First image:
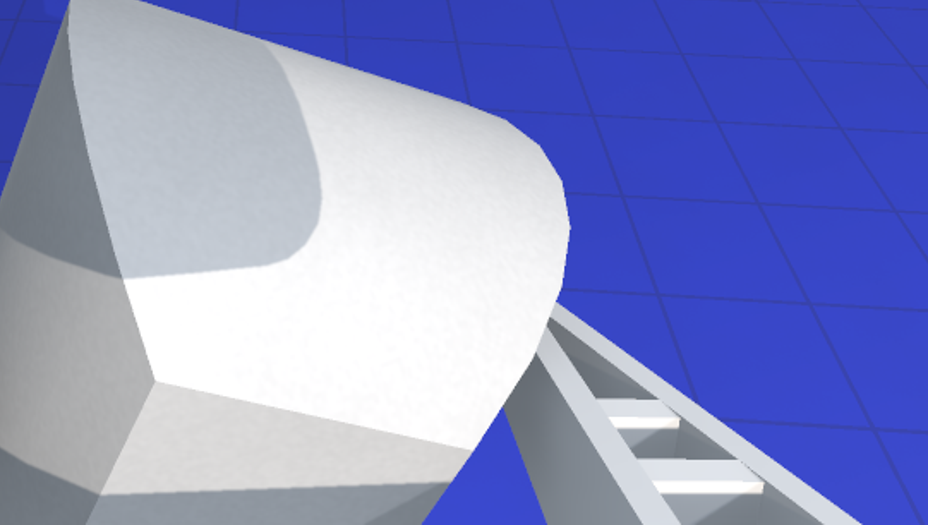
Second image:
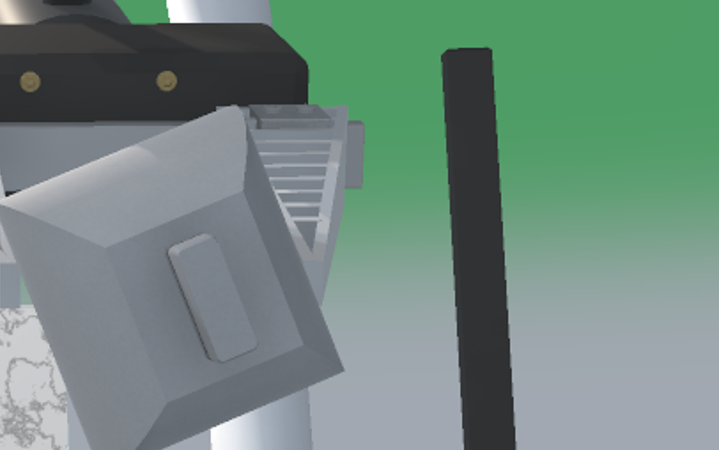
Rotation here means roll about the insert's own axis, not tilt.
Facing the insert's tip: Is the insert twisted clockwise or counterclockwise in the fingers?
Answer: counterclockwise
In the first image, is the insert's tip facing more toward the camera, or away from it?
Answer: away
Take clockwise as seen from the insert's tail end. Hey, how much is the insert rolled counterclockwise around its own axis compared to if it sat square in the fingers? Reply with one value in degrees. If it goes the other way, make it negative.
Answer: -21.5
